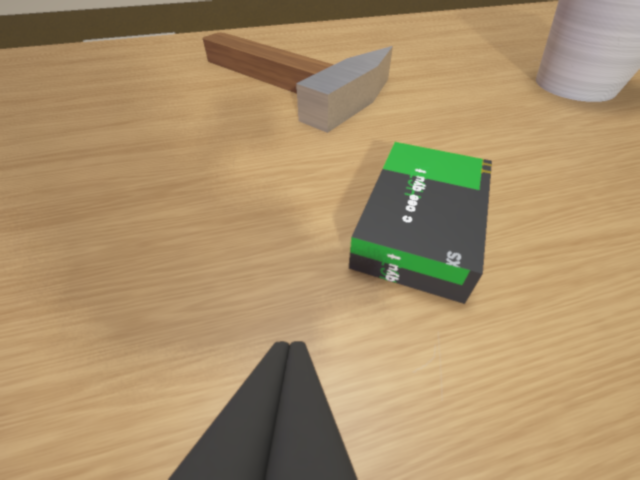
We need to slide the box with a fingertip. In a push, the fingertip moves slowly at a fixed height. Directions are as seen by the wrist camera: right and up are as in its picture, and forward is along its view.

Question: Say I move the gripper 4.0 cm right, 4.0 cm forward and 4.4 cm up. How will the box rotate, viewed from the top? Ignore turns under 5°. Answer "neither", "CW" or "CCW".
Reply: CW

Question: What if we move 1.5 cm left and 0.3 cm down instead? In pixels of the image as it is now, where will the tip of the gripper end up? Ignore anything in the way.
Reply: (245, 363)

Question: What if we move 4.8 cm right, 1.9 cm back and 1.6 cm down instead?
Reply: (456, 434)
